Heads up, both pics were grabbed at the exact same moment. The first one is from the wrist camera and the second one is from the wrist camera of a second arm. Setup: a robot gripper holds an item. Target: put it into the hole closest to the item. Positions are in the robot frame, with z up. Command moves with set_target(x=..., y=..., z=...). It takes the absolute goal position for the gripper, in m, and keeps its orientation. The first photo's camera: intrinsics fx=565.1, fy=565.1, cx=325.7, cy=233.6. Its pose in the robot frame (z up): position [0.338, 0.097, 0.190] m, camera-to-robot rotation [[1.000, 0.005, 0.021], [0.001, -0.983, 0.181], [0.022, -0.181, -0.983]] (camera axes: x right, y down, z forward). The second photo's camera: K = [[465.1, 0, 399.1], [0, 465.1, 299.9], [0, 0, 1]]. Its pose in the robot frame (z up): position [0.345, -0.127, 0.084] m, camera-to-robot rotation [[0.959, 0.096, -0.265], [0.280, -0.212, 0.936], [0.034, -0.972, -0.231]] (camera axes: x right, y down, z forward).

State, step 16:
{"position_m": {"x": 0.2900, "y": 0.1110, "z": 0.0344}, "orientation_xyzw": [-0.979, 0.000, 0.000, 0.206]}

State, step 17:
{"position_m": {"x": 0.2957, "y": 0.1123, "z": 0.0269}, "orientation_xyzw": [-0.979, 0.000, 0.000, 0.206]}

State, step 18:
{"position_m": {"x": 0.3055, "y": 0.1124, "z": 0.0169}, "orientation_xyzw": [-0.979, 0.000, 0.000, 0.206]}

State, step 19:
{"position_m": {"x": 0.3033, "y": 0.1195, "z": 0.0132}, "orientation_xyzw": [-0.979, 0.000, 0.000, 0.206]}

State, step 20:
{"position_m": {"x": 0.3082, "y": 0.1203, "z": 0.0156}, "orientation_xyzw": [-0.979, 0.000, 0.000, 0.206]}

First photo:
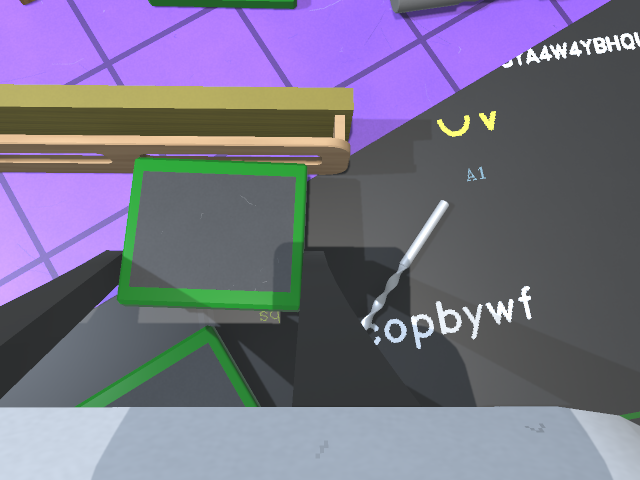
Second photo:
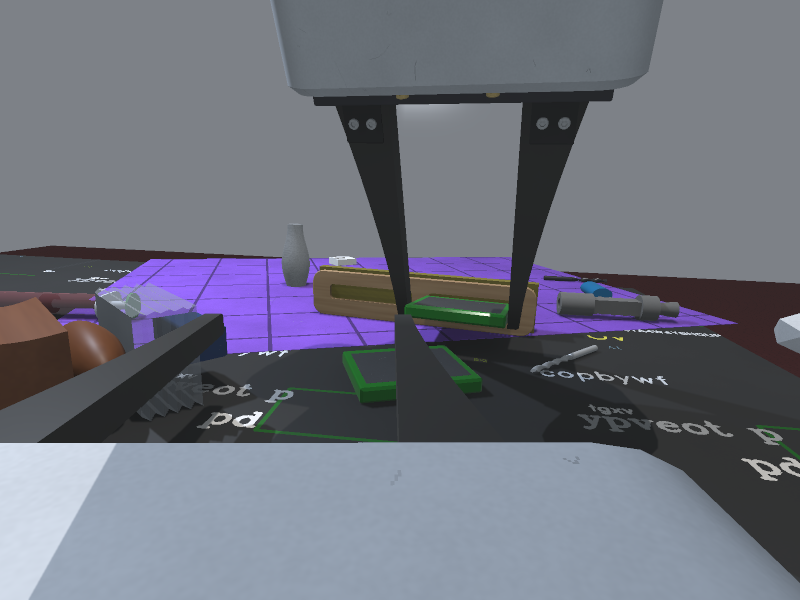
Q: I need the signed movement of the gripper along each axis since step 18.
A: {"x": 0.0027, "y": 0.0079, "z": -0.0013}
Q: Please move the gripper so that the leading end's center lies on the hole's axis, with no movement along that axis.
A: set_target(x=0.3112, y=0.1203, z=0.0155)
